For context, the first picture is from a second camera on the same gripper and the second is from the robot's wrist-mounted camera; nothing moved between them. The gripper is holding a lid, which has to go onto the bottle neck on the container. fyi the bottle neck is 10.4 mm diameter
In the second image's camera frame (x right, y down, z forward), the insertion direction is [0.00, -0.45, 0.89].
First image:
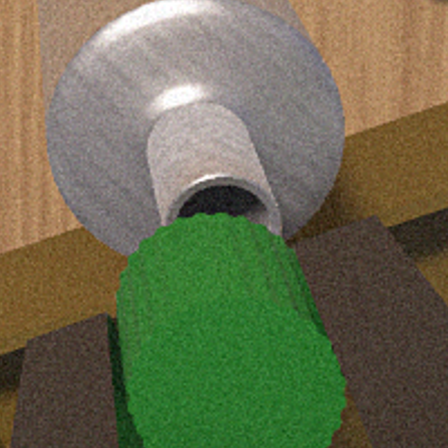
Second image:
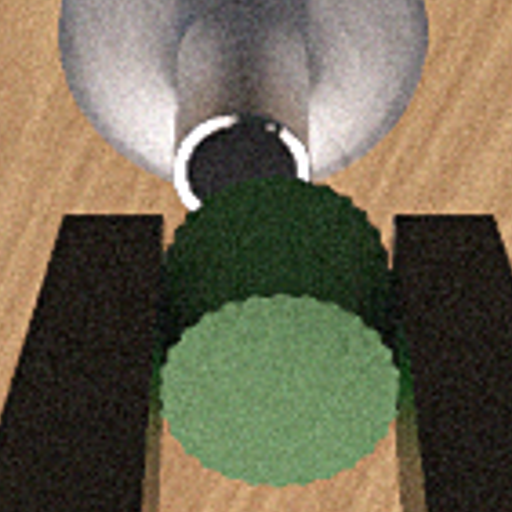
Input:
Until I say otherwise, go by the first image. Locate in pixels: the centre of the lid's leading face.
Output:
[212, 301]
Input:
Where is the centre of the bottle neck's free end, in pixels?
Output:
[222, 228]
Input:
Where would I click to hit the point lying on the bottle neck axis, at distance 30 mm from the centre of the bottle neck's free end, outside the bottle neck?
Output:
[283, 424]
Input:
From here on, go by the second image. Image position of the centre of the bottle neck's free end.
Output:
[241, 172]
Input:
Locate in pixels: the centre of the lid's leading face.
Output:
[276, 269]
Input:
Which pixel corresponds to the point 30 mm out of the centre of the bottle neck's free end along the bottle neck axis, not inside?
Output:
[239, 422]
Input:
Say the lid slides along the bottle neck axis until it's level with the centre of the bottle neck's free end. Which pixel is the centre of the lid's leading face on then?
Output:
[275, 177]
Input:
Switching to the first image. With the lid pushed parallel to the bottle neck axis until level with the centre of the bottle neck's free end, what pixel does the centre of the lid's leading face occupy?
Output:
[194, 233]
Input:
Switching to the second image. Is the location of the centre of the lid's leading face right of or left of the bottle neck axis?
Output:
Right
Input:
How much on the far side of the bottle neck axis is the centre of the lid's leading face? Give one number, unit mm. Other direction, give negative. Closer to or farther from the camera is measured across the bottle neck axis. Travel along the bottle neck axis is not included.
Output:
0.5
